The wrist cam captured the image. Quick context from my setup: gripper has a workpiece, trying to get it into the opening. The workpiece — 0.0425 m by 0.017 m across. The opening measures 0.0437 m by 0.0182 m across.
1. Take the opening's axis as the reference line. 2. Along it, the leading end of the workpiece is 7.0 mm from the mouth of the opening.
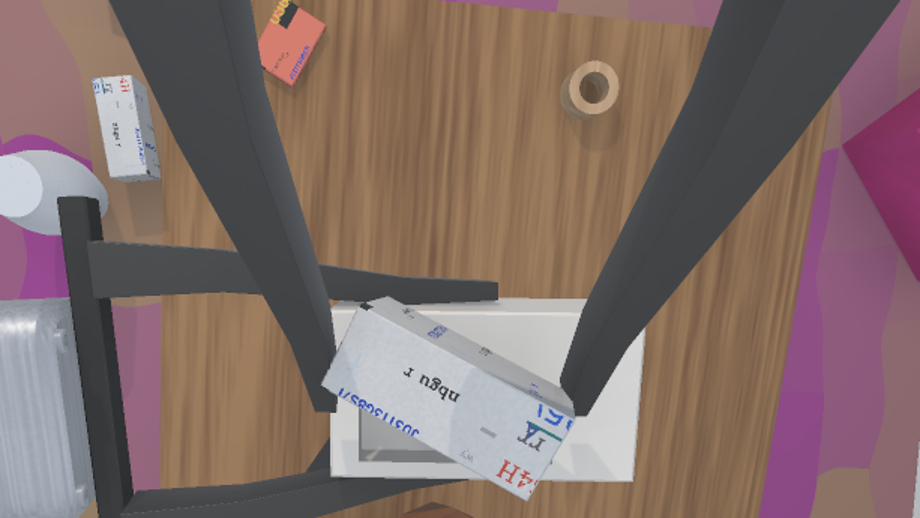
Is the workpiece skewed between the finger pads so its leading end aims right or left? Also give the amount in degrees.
Right, 11°
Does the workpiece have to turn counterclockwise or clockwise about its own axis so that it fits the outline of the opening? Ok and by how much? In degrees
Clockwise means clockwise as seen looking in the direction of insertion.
Counterclockwise, 26°
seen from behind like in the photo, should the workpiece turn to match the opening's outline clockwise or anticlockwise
anticlockwise
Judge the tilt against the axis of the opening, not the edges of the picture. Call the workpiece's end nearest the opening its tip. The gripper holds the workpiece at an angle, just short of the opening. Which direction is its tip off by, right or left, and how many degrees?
Right, 11 degrees
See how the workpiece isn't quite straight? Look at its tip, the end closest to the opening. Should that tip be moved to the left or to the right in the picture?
Left
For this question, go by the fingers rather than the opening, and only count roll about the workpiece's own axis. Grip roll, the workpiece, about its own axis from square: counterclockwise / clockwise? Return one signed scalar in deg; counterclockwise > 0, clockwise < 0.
-26
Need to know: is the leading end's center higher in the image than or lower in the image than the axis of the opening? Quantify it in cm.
Higher, 1.18 cm
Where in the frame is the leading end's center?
(459, 378)
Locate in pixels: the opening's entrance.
(456, 424)
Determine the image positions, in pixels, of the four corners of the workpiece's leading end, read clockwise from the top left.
(388, 296), (570, 392), (530, 462), (354, 365)
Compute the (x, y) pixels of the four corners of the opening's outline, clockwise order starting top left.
(358, 383), (556, 385), (552, 464), (358, 461)
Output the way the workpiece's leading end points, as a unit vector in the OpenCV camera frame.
[0.22, -0.17, 0.96]
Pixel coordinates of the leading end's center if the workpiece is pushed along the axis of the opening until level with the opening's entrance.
(456, 372)
